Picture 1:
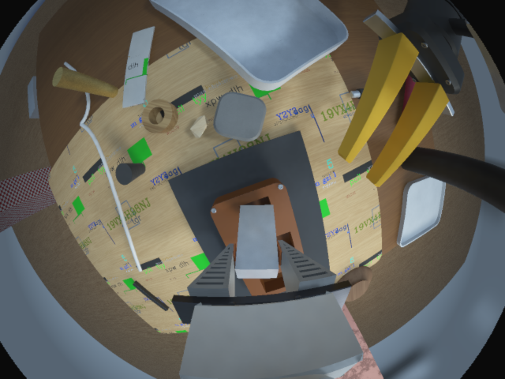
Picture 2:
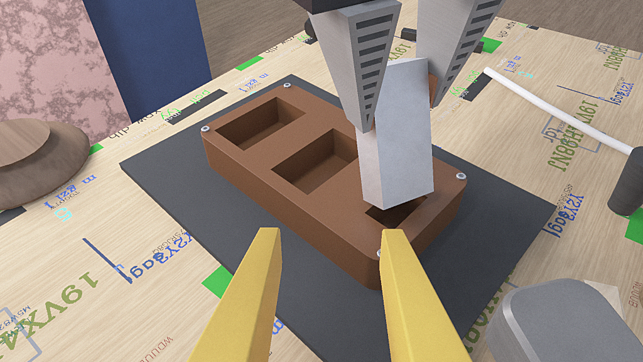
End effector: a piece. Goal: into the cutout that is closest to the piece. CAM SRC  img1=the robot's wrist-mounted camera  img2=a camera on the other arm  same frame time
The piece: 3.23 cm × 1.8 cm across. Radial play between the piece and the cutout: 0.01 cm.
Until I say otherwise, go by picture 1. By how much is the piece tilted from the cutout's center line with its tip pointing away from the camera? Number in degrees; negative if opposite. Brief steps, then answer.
Tip at [256, 211]
50 mm back along its center line: [257, 254]
If it were straight, that would be at [262, 235]
The difference has a component of 20.6 px away from the camera
At about 1.04 px/mm, that's 20.6 / 1.04 = 19.8 mm
Its tail end leans asin(19.8 / 50) = 23° that way, so its tip points towards the camera
Final answer: -23
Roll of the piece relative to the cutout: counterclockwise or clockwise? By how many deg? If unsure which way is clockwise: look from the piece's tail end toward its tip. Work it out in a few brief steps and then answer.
Across its tip, its midline runs from [241, 211] to [272, 211]
Matched to the cutout, that would run from [242, 214] to [272, 207]
So it's rolled about 17° clockwise
Final answer: Clockwise, 17°
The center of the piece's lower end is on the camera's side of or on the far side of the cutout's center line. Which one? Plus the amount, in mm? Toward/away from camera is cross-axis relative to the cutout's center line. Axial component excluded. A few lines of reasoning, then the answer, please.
Picture 1: tip at [256, 211], cutout at [256, 208]
Picture 2: tip at [398, 195], cutout at [396, 205]
Let g be the gap along the axis, d the offset away from picture 1's camera, and s the offset to the right in picture 1
s ≈ 0.0 mm
In picture 1 it looks 2.7 mm out along the axis: 0.37 g + 0.93 d = 2.7
In picture 2 it looks 5.0 mm out along the axis: 0.69 g + 0.42 d - 0.59 s = 5.0
Solving: g = 7.2 mm, d = 0.0 mm
Final answer: 0.0 mm
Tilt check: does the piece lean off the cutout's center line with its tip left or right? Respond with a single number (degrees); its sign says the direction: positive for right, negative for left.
9
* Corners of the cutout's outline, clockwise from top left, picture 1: [238, 206], [268, 195], [273, 211], [244, 221]
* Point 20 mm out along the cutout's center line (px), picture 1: [258, 216]
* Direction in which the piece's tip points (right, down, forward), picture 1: [0.05, -0.66, 0.75]
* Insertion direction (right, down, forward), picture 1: [-0.02, -0.28, 0.96]
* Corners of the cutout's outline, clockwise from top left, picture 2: [364, 212], [400, 181], [427, 197], [392, 231]
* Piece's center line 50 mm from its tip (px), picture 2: [390, 100]
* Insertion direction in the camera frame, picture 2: [0.01, 0.71, 0.70]
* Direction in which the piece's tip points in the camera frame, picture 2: [0.14, 0.93, 0.34]
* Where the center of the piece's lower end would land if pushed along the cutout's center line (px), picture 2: [396, 204]
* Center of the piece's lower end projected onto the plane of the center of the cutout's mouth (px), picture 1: [256, 208]
